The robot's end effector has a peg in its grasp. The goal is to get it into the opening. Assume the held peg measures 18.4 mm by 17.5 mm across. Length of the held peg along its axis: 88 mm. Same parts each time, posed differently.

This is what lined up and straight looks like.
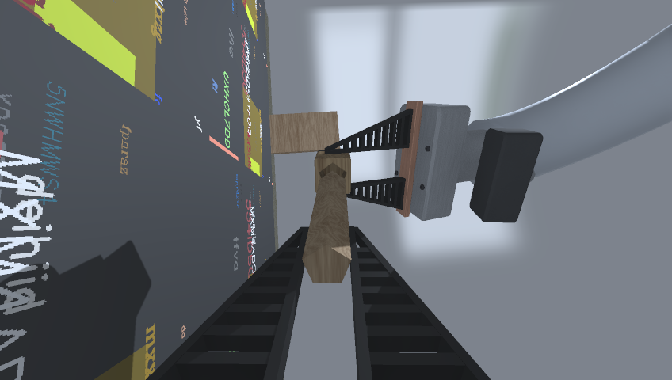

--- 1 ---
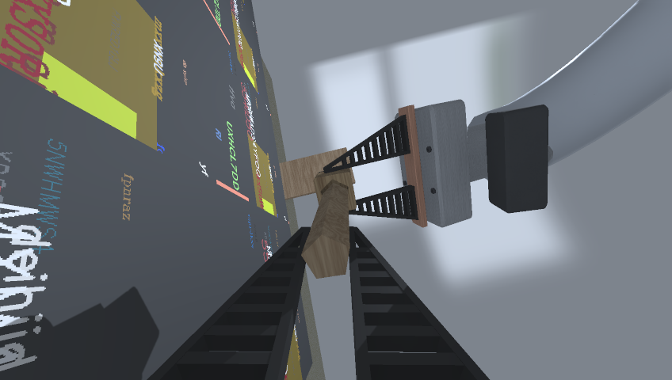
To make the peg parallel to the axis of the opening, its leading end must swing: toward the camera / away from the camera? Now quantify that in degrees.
0°

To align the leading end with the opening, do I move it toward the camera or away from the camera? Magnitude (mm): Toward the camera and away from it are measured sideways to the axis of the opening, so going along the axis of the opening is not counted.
0.0 mm

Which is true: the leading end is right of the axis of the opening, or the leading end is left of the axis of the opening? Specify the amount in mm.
0.8 mm right

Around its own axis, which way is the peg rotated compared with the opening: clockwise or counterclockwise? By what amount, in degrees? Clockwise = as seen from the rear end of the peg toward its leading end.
0°

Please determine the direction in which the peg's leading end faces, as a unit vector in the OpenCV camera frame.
[0.04, -0.24, 0.97]

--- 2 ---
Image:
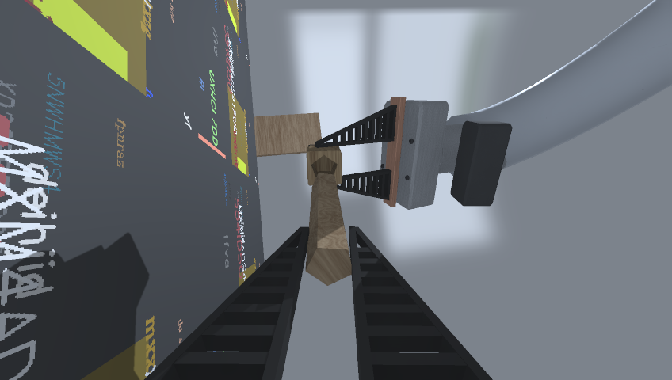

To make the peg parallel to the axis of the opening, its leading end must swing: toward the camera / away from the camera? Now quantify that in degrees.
0°

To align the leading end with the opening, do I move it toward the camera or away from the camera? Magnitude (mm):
3.6 mm toward

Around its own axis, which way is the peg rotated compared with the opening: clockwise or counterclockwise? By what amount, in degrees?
28° counterclockwise

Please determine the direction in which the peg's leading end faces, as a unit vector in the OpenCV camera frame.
[-0.06, -0.37, 0.93]

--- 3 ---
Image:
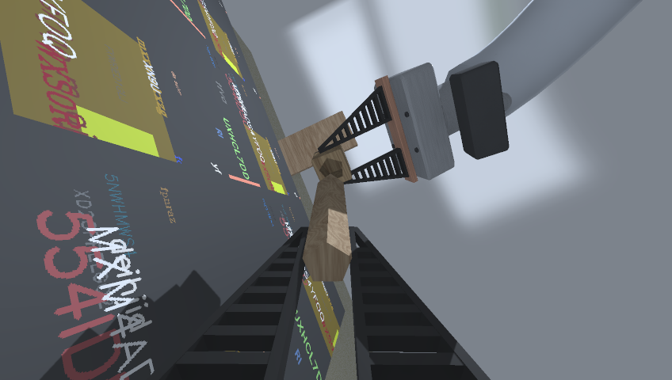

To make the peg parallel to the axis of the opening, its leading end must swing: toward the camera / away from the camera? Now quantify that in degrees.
2° toward

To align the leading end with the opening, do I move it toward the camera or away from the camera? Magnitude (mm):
0.0 mm

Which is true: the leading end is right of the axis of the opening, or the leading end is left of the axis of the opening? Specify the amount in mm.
0.2 mm right

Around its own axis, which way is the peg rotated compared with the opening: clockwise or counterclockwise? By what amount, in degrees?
21° clockwise

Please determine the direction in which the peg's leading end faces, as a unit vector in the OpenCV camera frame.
[-0.01, -0.35, 0.94]

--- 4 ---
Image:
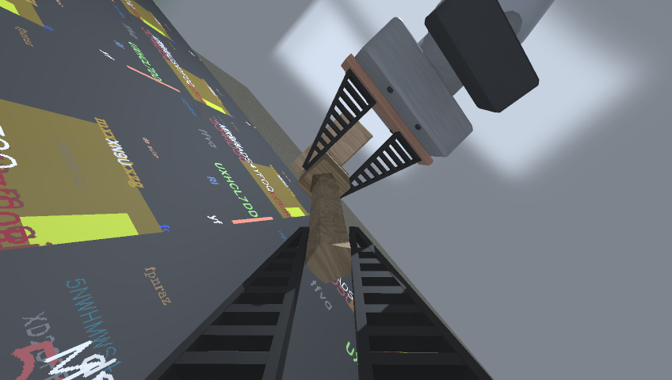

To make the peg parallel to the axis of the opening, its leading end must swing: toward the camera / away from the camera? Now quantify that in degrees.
4° toward

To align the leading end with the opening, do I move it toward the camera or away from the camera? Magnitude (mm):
1.2 mm toward

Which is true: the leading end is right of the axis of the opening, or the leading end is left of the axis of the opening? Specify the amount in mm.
1.6 mm right

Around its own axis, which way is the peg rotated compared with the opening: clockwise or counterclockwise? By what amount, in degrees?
20° clockwise

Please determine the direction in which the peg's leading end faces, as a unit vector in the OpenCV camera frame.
[-0.06, -0.33, 0.94]

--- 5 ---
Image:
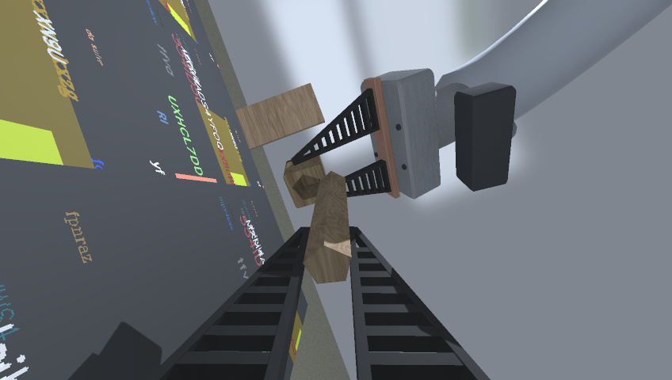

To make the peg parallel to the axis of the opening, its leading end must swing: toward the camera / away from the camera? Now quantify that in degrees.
7° toward

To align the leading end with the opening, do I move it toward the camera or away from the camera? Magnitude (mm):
2.7 mm away

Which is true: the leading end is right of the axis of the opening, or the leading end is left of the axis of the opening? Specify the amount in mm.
18.4 mm right

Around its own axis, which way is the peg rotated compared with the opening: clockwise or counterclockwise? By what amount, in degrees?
7° clockwise

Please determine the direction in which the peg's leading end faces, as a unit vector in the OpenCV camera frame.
[0.01, -0.38, 0.92]

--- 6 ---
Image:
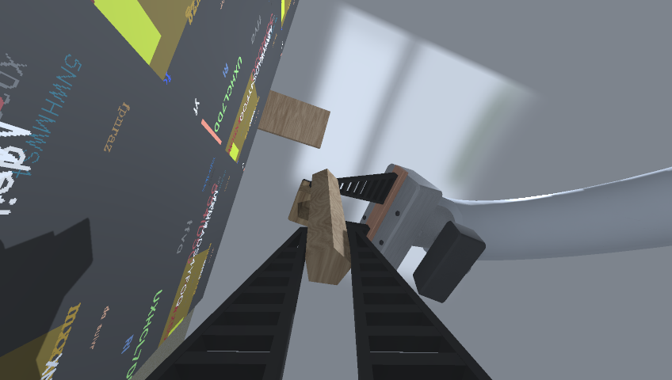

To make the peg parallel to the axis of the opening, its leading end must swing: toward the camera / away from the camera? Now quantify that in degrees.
1° away

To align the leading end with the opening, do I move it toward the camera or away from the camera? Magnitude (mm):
33.6 mm away

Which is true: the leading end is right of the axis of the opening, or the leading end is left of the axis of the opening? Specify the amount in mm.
6.5 mm right

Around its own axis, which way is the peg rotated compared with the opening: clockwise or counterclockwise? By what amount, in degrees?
8° counterclockwise

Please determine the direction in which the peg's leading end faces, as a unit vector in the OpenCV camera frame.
[-0.06, -0.41, 0.91]
